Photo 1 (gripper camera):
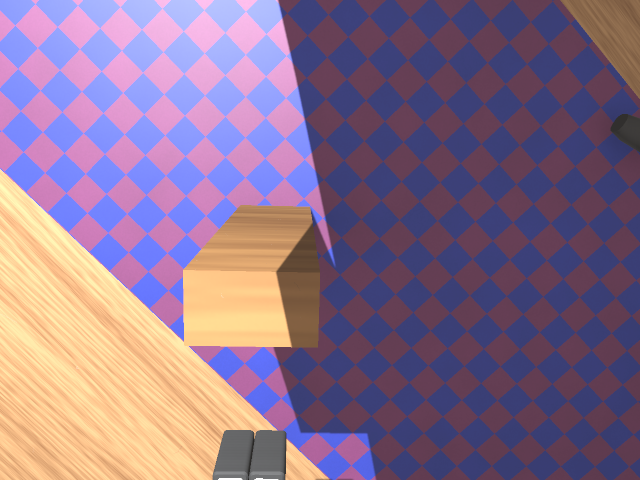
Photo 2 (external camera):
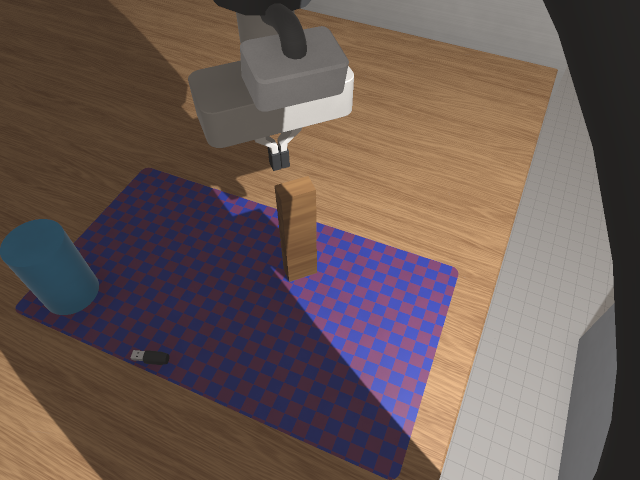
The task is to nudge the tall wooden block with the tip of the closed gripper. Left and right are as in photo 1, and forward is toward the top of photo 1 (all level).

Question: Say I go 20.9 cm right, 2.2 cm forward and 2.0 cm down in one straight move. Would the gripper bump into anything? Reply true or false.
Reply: false
